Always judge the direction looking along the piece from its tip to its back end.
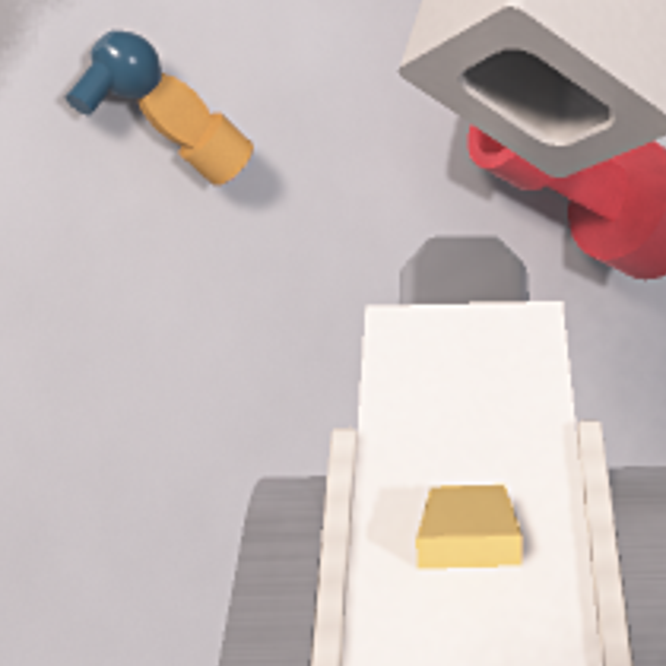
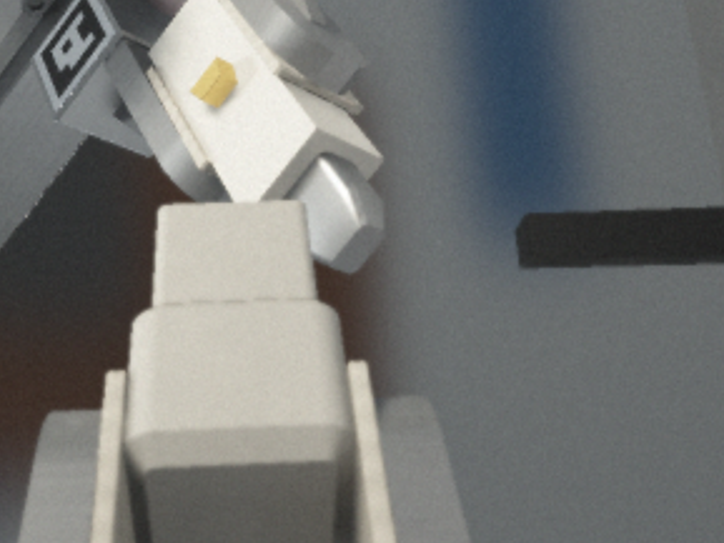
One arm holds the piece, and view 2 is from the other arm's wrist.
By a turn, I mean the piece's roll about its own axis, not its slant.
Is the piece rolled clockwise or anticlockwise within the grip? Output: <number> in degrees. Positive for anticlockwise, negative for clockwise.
0
